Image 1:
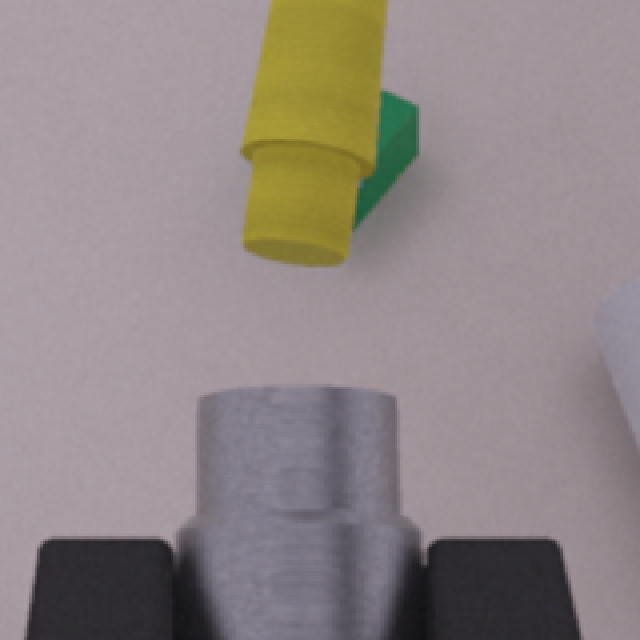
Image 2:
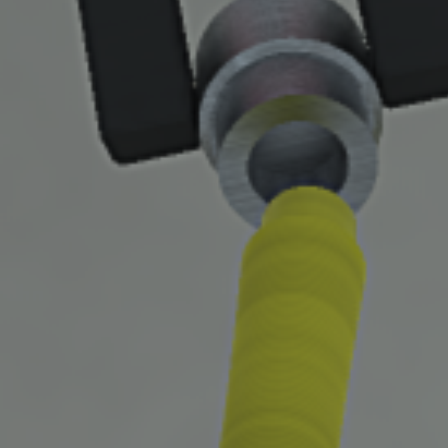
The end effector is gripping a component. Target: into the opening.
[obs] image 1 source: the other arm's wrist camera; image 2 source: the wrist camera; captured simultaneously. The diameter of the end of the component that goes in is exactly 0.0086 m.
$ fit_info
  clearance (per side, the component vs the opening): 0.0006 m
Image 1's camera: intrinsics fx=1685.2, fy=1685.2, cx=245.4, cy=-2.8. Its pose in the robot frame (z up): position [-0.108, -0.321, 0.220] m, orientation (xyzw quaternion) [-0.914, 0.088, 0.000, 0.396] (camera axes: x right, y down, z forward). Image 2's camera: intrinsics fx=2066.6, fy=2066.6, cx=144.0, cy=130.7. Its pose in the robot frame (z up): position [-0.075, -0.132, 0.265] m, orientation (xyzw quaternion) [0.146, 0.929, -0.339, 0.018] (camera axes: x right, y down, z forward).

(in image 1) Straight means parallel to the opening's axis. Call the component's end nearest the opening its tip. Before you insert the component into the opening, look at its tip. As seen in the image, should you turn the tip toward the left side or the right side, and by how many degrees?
The right side, 9 degrees
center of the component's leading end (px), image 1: x=293, y=253
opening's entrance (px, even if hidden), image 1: x=297, y=401
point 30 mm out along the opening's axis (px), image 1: x=293, y=32
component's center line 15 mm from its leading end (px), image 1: x=319, y=74
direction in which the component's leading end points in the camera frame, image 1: [-0.15, 0.92, -0.36]
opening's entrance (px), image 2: x=298, y=166
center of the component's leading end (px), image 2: x=309, y=225
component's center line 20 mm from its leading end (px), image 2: x=292, y=348
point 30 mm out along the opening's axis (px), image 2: x=325, y=334
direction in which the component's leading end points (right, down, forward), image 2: [0.14, -0.46, 0.88]
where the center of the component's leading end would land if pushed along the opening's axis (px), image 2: x=299, y=167
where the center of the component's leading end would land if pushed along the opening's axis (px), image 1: x=295, y=401
